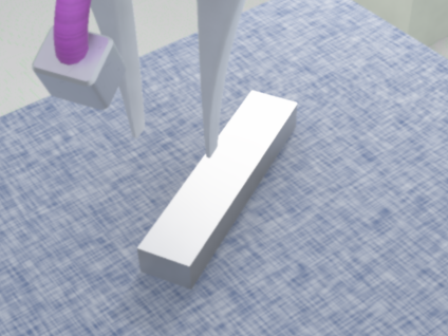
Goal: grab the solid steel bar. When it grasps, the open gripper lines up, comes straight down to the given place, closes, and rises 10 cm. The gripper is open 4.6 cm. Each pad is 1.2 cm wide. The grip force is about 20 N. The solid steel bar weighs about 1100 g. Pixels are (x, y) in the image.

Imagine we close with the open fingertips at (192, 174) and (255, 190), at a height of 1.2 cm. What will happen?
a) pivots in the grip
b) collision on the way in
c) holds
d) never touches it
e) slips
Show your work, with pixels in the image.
Way in: clear.
The fingers overlap it by 1.0 cm from their tips.
Width at the pads: 3.7 cm
Once gripped, the pads press on it about 5° from head-on.
Weight: about 1100 g
Center of mass: (224, 181), 0.2 cm horizontally from the middle of where it's gripped
The pads can hold that.
Answer: c
